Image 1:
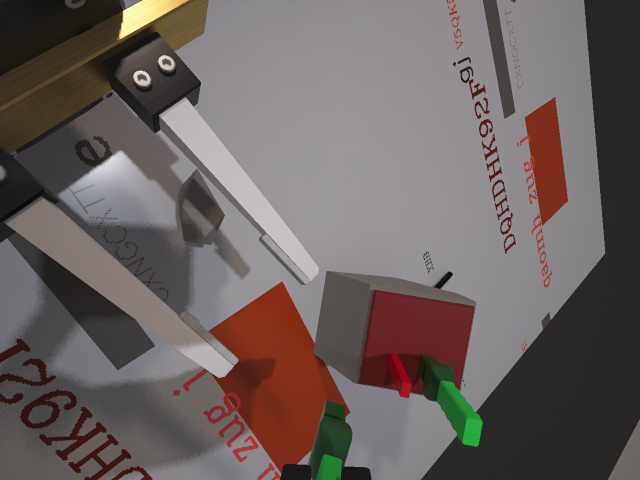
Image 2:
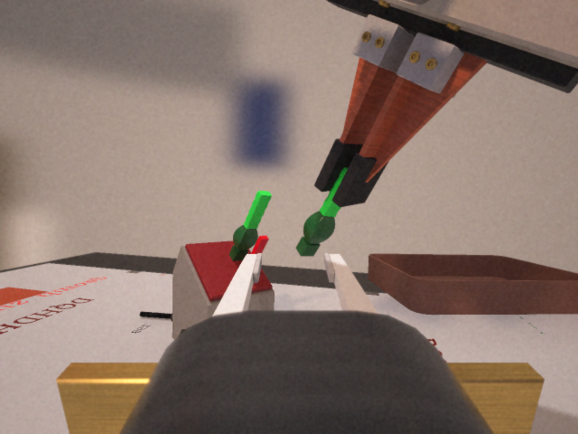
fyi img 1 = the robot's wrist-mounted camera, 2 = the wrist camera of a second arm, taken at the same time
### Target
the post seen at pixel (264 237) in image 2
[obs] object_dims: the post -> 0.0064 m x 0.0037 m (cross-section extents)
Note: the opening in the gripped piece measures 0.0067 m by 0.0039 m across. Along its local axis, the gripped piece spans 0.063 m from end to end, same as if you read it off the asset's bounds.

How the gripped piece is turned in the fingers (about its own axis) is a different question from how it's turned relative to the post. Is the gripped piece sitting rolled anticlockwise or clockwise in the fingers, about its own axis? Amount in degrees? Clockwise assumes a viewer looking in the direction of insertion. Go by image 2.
15° clockwise
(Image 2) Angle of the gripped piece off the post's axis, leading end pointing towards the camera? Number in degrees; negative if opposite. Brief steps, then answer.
Leading end at (304, 252)
30 mm back along its center line: (325, 216)
If it were straight, that would be at (325, 216)
The difference has a component of 0.1 px nearer to the camera
At about 0.74 px/mm, that's 0.1 / 0.74 = 0.1 mm
Its back end leans asin(0.1 / 30) = 0° that way
So: 0
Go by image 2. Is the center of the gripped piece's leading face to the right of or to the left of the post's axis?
Right
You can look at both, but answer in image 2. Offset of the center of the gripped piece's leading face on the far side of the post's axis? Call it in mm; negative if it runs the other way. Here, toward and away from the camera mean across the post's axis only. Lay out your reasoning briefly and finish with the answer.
Image 2: leading end at (304, 252), post at (264, 237)
Image 1: leading end at (332, 415), post at (405, 390)
Let g be the gap along the axis, d the offset away from image 2's camera, and s the offset to the right in image 2
s ≈ 29.0 mm
In image 2 it looks 2.6 mm out along the axis: 0.82 g + 0.57 d - 0.04 s = 2.6
In image 1 it looks -1.4 mm out along the axis: 0.44 g + 0.89 d + 0.13 s = -1.4
Solving: g = 13.1 mm, d = -12.3 mm
So: -12.3
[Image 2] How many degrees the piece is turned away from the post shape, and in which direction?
7° clockwise
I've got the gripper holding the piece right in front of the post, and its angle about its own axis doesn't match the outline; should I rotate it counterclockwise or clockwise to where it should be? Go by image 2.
Rotate it 7° counterclockwise.
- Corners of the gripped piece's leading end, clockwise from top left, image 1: (325, 399), (345, 405), (338, 431), (318, 425)
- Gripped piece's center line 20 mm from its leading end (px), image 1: (330, 447)
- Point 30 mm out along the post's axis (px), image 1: (423, 430)
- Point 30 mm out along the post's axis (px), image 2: (280, 203)
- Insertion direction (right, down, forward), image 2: [-0.39, 0.78, 0.49]
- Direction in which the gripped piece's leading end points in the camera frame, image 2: [-0.40, 0.77, 0.49]
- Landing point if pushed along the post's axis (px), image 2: (296, 266)
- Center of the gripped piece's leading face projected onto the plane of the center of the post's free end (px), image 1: (332, 399)
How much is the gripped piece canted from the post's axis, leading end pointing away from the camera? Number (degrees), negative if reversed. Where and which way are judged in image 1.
0
